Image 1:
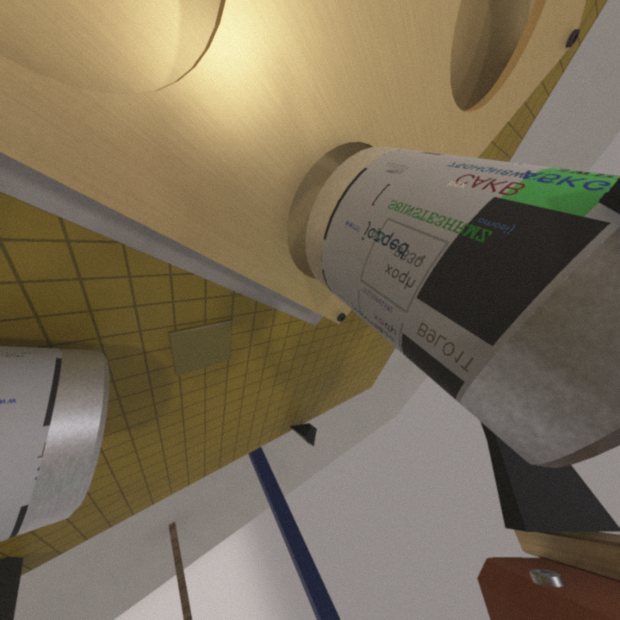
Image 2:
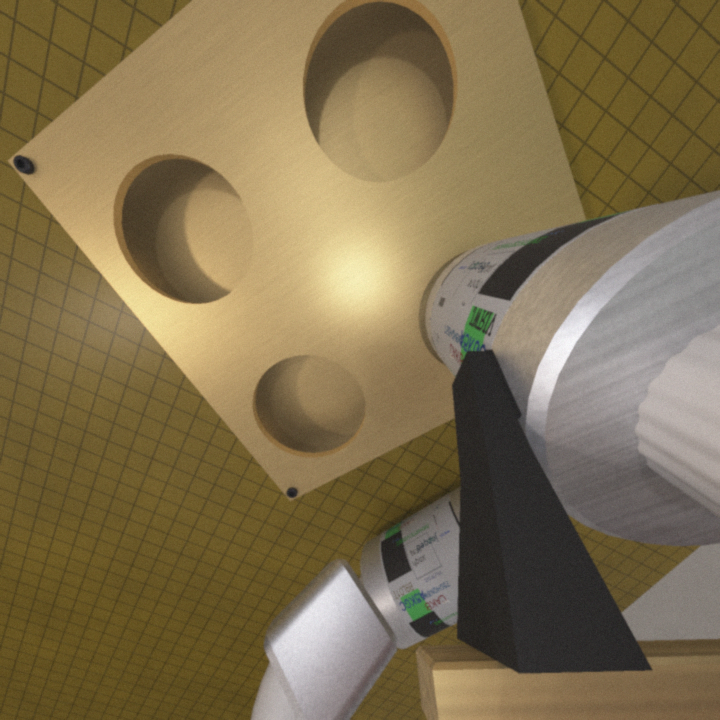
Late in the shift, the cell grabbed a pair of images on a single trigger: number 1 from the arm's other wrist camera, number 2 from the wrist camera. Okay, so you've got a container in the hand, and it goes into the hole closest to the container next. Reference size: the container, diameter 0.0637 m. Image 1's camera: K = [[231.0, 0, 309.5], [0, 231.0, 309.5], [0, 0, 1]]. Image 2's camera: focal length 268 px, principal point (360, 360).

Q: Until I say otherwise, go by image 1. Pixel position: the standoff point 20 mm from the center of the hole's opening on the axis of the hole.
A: (372, 237)
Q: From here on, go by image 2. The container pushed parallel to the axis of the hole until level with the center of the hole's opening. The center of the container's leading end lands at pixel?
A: (481, 310)
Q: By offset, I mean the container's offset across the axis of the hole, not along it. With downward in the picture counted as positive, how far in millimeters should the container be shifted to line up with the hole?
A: +2 mm
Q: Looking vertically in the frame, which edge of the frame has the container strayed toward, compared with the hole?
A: The top edge
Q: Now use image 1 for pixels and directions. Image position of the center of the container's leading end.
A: (361, 228)
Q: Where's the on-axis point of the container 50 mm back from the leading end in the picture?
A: (460, 276)
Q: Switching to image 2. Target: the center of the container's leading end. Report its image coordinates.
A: (491, 313)
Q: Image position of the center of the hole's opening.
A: (480, 313)
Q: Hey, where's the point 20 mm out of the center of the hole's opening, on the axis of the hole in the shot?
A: (500, 319)
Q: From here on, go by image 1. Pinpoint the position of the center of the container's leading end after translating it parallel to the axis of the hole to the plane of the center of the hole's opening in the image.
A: (346, 220)
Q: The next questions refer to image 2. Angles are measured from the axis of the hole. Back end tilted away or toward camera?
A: toward
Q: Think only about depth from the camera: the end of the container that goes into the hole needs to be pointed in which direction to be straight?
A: Toward the camera
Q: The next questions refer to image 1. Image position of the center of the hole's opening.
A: (344, 222)
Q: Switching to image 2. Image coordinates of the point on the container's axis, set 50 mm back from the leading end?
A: (560, 338)
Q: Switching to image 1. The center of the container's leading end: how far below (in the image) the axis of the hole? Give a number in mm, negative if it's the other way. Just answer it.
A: -1
